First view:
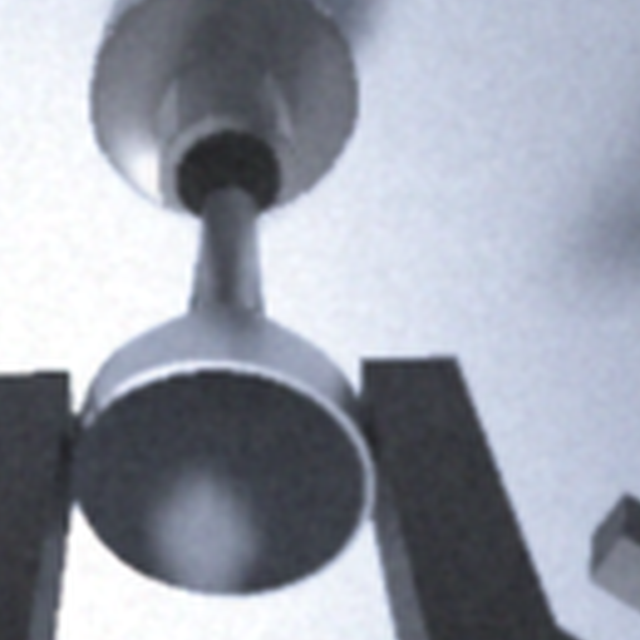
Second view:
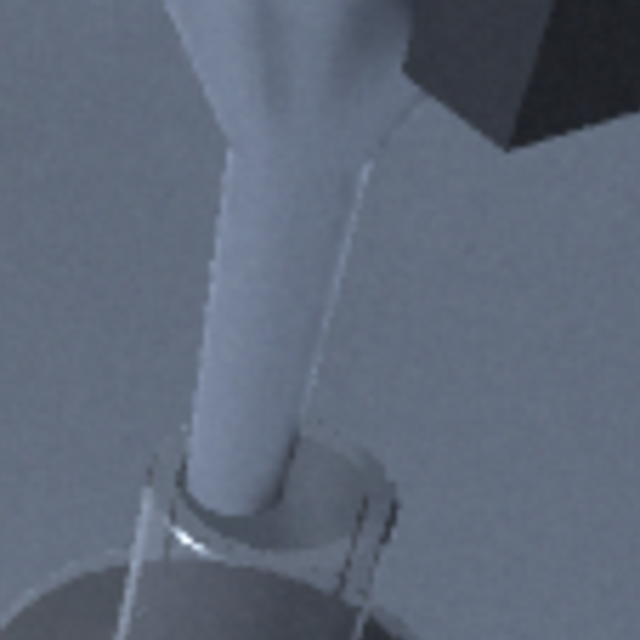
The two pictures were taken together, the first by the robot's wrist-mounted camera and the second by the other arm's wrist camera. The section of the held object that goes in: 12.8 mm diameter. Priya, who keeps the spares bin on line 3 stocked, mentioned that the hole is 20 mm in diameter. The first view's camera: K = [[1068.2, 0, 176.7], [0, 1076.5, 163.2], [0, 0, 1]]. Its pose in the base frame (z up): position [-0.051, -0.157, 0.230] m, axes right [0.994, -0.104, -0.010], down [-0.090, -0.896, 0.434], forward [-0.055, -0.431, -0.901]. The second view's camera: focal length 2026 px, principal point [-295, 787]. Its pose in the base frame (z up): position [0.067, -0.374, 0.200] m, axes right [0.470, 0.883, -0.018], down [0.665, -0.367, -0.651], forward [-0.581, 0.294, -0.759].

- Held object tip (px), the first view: [230, 212]
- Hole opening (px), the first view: [228, 180]
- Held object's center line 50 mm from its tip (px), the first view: [222, 380]
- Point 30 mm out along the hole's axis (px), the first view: [234, 265]
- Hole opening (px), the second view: [272, 487]
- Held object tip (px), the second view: [234, 485]
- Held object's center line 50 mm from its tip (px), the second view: [322, 31]
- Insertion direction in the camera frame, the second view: [0.02, 0.65, 0.76]
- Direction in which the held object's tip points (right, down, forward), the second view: [0.03, 0.69, 0.72]
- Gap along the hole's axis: 2.4 mm
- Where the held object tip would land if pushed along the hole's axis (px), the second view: [230, 502]
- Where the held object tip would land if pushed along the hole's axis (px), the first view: [229, 206]

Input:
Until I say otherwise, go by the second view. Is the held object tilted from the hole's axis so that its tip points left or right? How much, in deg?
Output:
Right, 2 deg

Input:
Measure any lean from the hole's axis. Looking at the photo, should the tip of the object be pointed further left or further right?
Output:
It should be pointed further left.

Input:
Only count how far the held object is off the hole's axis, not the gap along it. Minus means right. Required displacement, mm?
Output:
-3.9 mm

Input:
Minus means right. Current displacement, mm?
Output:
3.9 mm

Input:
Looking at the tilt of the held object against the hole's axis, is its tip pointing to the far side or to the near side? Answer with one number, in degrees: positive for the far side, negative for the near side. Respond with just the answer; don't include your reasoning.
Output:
-3

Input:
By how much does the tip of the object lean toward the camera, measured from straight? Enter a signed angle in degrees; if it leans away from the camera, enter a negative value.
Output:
3°

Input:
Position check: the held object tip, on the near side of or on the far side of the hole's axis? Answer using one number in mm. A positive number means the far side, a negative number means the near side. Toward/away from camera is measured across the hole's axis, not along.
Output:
-3.7

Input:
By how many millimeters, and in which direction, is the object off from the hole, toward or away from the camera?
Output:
3.7 mm toward the camera

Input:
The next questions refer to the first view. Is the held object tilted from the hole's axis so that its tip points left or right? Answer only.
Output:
Right

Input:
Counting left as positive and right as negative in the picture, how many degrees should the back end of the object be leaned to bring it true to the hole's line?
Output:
-3°
